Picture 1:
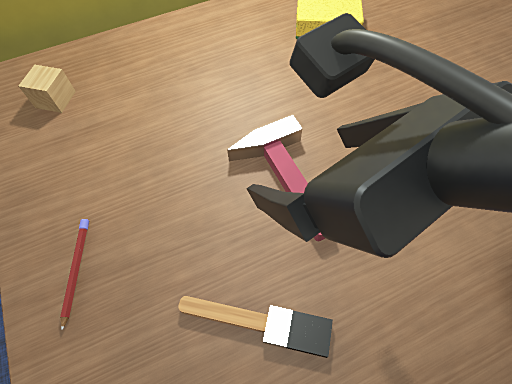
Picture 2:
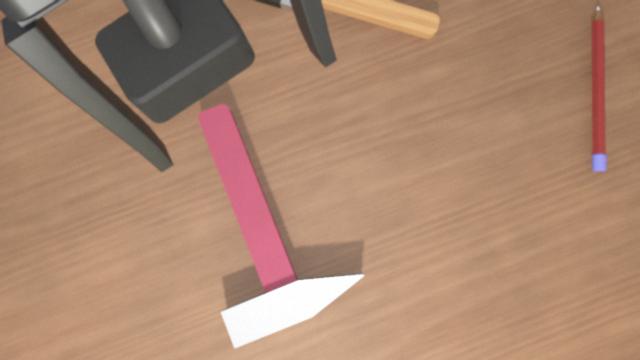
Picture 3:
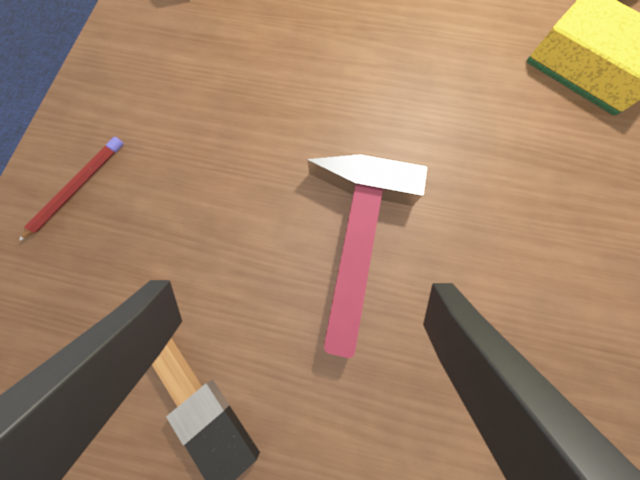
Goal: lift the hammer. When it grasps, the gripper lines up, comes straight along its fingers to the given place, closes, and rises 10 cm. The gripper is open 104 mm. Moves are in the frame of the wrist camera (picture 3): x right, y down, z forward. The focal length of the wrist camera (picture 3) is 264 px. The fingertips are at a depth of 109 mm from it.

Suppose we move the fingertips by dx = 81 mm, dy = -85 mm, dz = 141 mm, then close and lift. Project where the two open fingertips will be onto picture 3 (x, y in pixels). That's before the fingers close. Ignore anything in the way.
(341, 177) and (452, 178)

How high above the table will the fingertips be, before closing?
21 mm

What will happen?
A finger hits the hammer on the way in.
